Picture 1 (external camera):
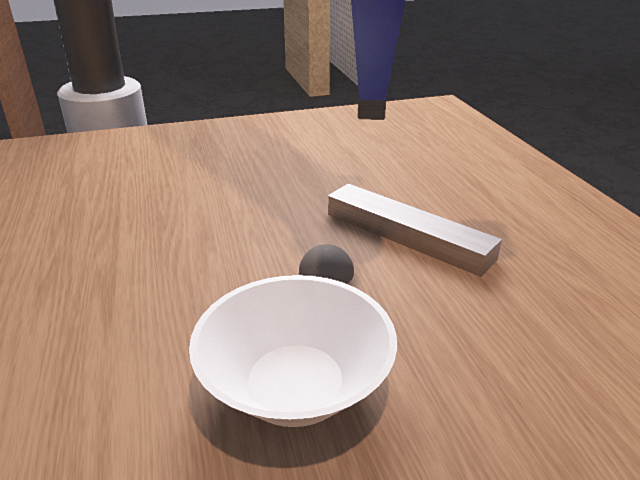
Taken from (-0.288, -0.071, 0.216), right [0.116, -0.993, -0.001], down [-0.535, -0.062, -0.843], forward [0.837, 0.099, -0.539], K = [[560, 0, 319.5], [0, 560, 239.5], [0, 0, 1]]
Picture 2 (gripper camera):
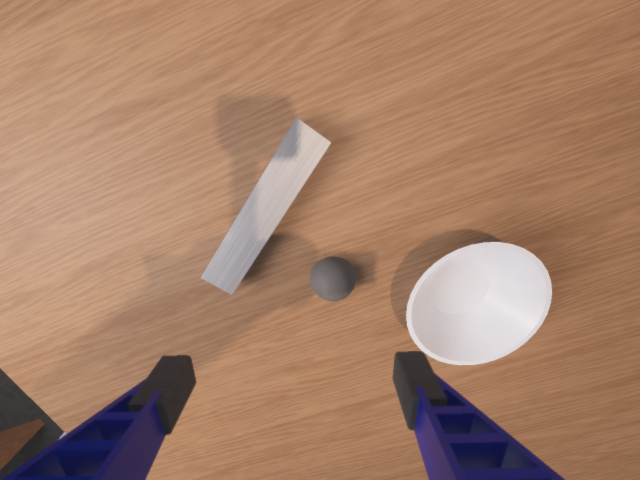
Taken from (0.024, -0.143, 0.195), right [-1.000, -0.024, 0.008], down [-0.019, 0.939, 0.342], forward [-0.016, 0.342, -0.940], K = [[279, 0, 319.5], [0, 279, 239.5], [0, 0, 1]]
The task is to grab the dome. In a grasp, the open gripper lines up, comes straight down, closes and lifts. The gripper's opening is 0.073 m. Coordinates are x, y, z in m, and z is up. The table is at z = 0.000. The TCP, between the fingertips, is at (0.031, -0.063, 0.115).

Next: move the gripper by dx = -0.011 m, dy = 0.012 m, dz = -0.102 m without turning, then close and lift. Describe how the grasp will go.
It slips out of the fingers as they lift.

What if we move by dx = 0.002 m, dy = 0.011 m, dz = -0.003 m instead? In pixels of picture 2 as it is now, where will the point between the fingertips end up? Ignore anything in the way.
(288, 384)
